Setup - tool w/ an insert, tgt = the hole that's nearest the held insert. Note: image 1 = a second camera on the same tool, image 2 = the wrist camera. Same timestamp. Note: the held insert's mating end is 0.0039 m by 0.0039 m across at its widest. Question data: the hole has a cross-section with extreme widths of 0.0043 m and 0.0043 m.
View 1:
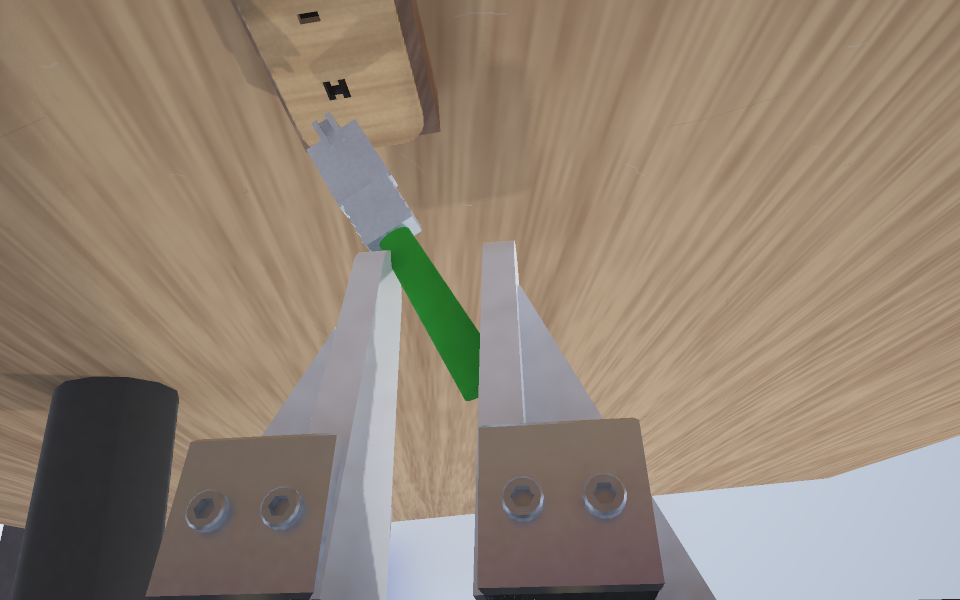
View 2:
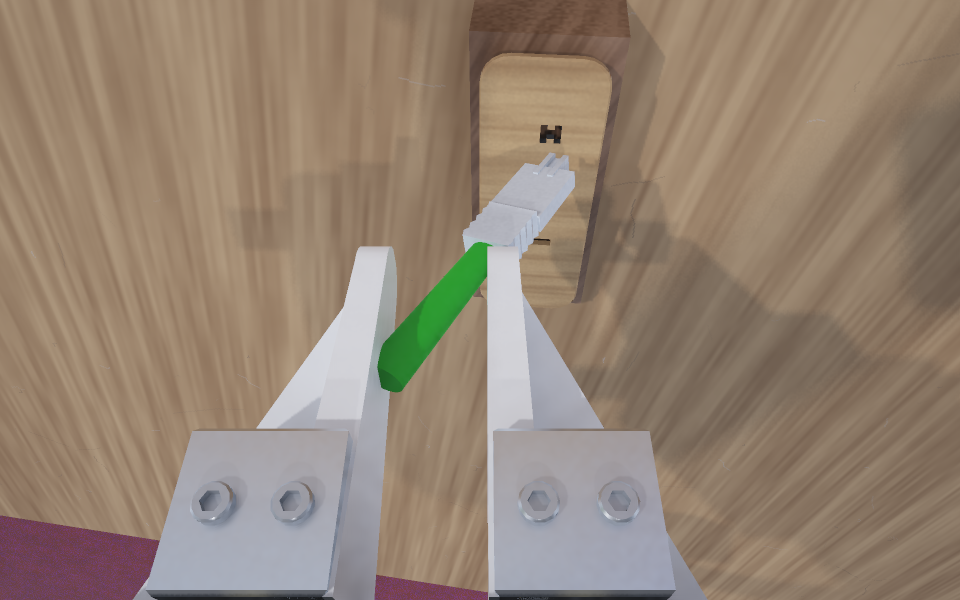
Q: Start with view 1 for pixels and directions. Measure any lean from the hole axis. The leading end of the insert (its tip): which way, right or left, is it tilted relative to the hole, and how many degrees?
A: Left, 24°

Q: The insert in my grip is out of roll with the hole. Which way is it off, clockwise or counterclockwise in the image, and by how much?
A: Counterclockwise, by 9°.

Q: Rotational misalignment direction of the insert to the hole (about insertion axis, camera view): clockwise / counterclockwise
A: counterclockwise

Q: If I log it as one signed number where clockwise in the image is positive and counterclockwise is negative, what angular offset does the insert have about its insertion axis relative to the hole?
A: -9°

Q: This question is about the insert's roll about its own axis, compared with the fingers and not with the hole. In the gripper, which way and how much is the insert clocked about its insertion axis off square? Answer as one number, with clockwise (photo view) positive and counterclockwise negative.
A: -8°

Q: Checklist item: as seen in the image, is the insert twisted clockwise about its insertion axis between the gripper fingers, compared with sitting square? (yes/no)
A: No

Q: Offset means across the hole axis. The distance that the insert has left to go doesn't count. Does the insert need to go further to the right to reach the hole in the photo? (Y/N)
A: Y

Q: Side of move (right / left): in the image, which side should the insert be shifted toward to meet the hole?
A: Right

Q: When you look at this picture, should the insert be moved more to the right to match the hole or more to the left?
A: right
